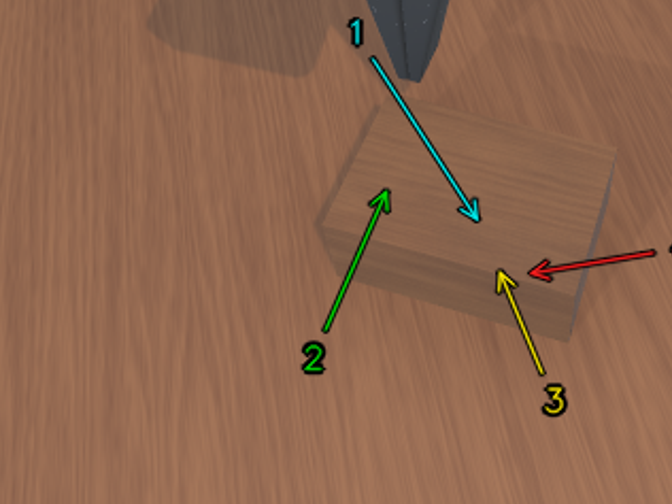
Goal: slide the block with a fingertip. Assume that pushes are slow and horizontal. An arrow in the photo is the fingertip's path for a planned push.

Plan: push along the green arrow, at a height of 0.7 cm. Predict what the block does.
It slides, and turns clockwise by about 40° (seen from above).
